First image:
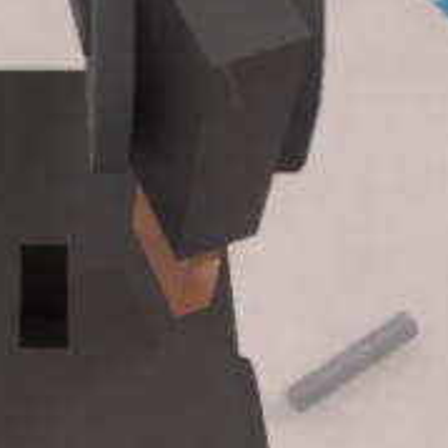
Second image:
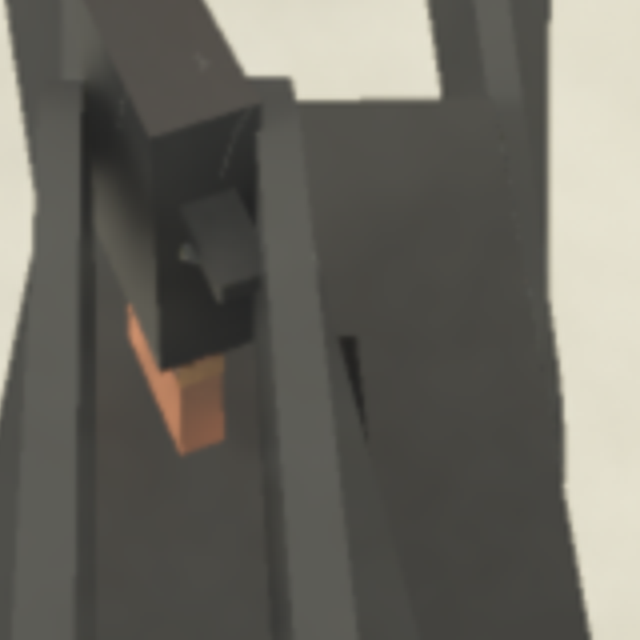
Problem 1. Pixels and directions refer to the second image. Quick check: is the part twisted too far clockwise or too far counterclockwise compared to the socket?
counterclockwise
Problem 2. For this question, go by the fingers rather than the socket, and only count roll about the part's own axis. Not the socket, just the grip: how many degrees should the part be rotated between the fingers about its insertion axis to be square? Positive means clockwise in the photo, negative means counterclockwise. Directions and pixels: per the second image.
21°
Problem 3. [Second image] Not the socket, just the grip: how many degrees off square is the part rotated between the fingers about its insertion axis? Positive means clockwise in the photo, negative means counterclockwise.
-21°
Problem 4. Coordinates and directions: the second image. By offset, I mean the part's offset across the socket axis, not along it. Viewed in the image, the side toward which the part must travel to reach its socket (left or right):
Right
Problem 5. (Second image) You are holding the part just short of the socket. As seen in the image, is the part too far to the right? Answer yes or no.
No
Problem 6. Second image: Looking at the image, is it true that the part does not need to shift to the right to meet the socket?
No
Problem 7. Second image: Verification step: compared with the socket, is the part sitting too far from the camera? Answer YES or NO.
NO
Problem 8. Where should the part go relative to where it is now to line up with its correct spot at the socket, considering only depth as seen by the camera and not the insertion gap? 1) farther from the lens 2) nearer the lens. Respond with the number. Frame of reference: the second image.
1
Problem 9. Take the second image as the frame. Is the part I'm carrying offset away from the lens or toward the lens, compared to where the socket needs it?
It's offset toward the lens.
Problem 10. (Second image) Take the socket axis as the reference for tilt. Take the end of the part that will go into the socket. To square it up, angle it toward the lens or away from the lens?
Away from the lens
